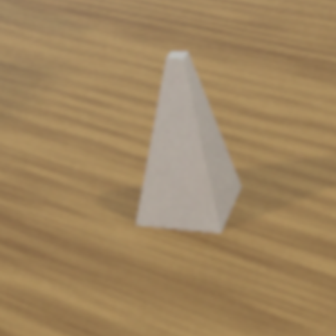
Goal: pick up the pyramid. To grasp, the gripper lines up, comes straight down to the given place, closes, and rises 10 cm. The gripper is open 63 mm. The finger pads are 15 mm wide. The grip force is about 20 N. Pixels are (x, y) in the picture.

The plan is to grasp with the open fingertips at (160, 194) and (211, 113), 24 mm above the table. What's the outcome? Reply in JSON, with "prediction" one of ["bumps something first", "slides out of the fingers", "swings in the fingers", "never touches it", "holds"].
{"prediction": "holds"}
